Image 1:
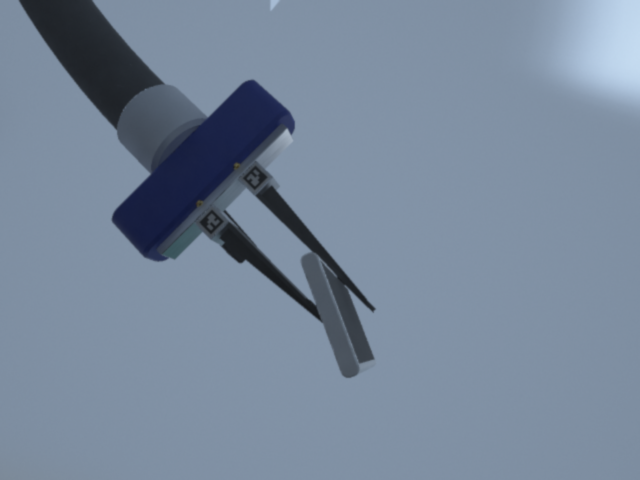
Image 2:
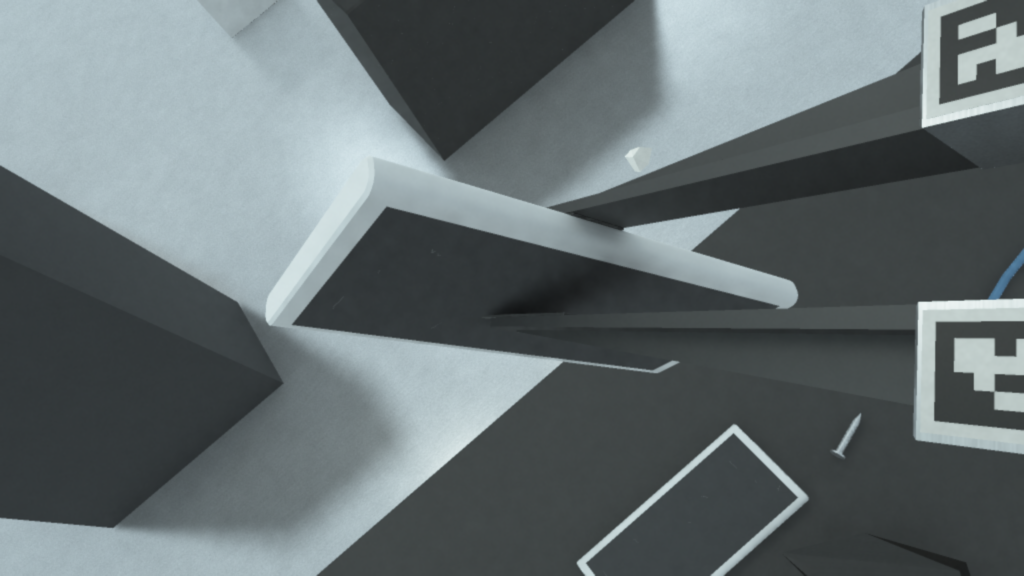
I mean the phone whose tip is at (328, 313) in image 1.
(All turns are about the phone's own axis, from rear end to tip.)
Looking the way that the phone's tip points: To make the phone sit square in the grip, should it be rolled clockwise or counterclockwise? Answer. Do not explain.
clockwise
